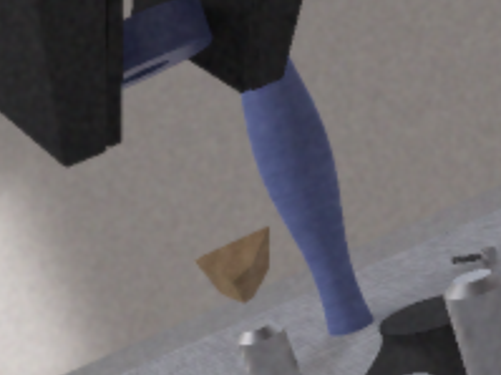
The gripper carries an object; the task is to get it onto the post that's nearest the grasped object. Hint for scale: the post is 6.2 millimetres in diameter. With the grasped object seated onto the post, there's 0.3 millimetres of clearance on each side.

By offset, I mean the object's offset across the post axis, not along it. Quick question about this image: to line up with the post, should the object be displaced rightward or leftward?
It should be displaced rightward.

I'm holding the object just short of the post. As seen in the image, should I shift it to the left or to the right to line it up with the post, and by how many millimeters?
To the right, 2.1 mm
